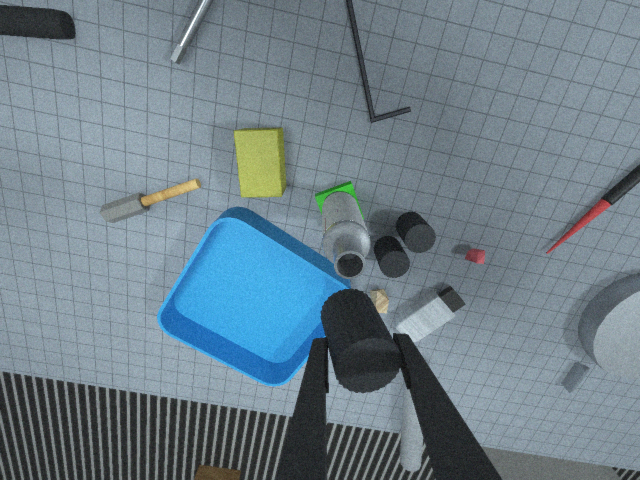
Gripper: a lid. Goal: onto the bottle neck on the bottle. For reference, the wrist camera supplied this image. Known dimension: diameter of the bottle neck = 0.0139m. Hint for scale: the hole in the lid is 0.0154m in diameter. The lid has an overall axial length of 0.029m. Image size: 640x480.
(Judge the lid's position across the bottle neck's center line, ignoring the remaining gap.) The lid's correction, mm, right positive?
3.8 mm
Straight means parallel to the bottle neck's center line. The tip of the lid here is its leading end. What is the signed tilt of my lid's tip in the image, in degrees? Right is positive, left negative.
-9°
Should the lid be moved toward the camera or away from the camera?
toward the camera
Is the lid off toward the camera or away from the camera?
away from the camera
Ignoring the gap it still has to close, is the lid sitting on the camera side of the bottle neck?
No
